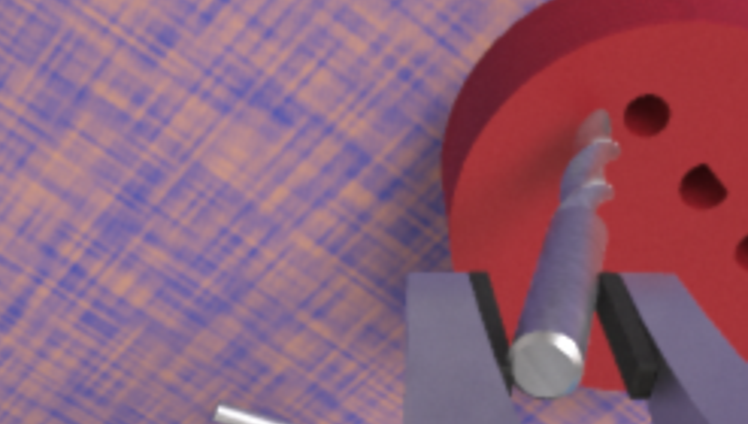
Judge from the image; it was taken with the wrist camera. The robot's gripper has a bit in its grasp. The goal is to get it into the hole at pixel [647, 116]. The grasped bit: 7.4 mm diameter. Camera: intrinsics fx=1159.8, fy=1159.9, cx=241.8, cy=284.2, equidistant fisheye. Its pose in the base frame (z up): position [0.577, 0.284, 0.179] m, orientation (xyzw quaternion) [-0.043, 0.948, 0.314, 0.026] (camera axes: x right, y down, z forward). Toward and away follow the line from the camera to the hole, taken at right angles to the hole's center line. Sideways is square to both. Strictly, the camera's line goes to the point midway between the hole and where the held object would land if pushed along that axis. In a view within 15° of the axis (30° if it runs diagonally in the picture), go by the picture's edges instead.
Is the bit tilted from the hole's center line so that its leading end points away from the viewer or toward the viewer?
Away

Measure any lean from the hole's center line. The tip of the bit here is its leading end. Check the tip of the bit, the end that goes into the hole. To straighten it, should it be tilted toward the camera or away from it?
Toward the camera

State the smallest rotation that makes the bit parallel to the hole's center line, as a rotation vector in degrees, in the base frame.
[-9, -17, 0]

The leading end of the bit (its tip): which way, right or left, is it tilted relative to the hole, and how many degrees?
Right, 9°

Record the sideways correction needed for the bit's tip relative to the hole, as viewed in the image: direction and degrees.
Left, 9°

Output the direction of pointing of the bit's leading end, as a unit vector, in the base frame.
[-0.29, 0.16, -0.95]

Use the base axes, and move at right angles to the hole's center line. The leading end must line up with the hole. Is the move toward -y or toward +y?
-y

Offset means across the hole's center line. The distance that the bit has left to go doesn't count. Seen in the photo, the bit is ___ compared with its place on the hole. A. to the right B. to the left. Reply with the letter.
B

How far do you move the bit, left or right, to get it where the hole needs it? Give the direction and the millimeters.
8 mm right
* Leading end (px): [600, 131]
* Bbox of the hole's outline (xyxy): [623, 94, 670, 137]
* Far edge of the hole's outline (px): [654, 135]
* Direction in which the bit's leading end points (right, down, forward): [0.35, -0.41, 0.85]
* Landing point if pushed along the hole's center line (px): [597, 122]
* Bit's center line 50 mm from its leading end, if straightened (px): [673, 336]
